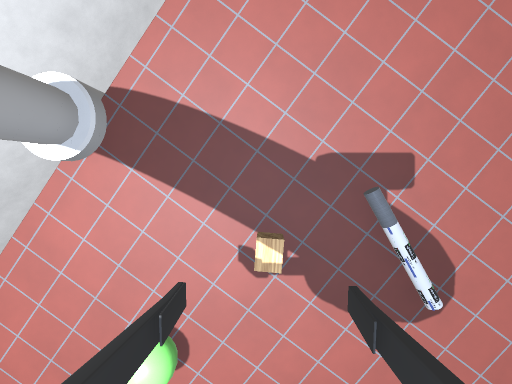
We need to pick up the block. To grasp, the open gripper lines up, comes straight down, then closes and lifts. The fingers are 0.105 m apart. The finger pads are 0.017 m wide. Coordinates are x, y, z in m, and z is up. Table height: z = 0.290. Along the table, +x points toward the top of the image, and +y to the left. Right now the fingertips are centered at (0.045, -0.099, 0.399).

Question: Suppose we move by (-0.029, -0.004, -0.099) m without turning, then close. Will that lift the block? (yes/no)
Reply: no

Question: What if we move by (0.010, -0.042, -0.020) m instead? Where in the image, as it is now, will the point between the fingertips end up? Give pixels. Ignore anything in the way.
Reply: (323, 270)

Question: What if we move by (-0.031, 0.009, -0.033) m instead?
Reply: (255, 311)

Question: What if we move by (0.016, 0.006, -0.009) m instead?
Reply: (256, 267)

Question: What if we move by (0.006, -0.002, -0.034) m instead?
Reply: (267, 266)

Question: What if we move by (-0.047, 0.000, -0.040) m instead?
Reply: (265, 325)

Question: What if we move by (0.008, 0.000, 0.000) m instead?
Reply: (265, 284)

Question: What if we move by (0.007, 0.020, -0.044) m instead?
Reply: (241, 260)

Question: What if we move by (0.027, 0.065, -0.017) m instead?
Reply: (176, 246)
